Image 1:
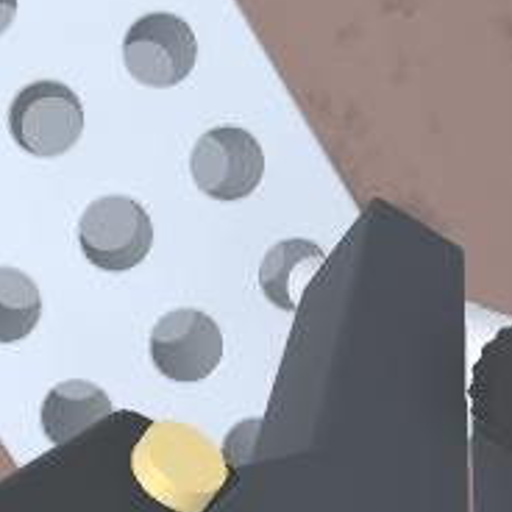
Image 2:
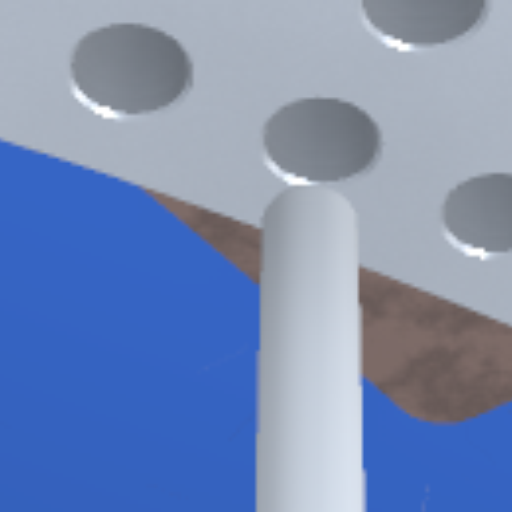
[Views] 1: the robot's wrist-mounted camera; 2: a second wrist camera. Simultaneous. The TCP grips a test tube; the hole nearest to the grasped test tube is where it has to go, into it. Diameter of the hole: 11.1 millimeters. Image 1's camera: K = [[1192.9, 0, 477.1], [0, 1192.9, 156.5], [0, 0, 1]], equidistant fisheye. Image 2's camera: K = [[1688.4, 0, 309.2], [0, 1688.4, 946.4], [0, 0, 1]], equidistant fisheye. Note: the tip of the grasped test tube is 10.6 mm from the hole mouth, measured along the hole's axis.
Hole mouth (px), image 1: [297, 275]
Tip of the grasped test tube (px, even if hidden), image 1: [316, 285]
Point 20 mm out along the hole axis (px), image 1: [325, 288]
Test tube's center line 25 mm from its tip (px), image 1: [352, 302]
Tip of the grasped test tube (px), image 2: [309, 215]
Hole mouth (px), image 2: [320, 144]
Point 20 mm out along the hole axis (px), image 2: [315, 284]
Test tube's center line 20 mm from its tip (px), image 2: [309, 369]
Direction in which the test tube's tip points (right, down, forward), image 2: [0.00, -0.92, 0.39]
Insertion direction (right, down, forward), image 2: [0.03, -0.92, 0.39]
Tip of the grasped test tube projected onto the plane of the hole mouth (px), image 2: [312, 144]
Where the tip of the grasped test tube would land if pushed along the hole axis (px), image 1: [302, 278]

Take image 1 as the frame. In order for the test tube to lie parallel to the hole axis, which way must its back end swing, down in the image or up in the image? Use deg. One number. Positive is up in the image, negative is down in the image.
-0.7

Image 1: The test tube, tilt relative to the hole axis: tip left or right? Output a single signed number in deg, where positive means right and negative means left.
1.3

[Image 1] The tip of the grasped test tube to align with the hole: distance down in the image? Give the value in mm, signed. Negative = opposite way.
-0.4

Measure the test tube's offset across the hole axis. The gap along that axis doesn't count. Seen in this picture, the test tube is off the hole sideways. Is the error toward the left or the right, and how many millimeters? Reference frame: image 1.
Toward the right, 0.7 mm

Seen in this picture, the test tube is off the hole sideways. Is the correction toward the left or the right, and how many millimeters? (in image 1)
Toward the left, 0.7 mm
